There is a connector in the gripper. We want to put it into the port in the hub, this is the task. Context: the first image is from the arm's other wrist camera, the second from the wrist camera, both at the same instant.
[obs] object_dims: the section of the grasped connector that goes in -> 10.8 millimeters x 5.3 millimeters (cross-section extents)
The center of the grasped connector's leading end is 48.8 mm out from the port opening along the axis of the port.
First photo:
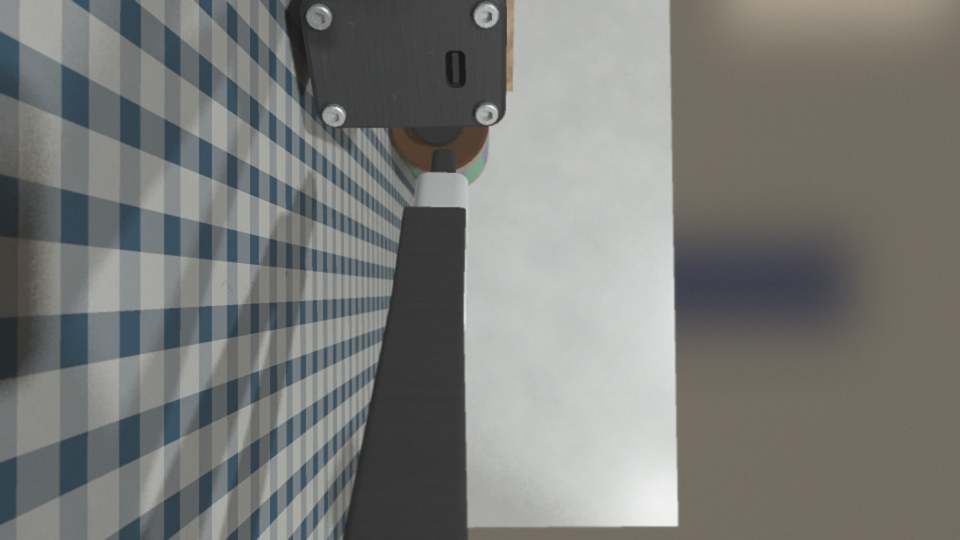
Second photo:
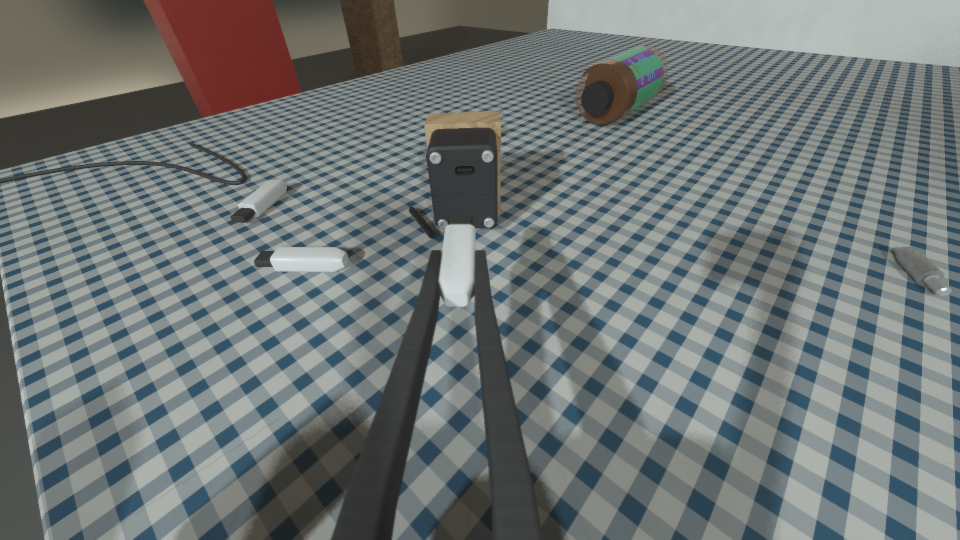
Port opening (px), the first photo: [455, 69]
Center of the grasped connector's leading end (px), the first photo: [444, 168]
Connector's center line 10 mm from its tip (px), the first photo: [442, 194]
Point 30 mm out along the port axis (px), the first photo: [452, 125]
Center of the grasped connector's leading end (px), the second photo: [461, 220]
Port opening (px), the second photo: [464, 170]
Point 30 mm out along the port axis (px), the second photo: [462, 197]
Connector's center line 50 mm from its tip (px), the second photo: [456, 295]
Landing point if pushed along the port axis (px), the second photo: [464, 172]
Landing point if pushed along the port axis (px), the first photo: [450, 69]

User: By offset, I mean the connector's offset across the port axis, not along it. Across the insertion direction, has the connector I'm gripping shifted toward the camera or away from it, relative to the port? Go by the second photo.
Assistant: It has shifted away from the camera.

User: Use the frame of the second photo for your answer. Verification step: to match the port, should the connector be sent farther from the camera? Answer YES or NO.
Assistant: NO

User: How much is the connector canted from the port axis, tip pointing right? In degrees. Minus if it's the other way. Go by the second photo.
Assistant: 0
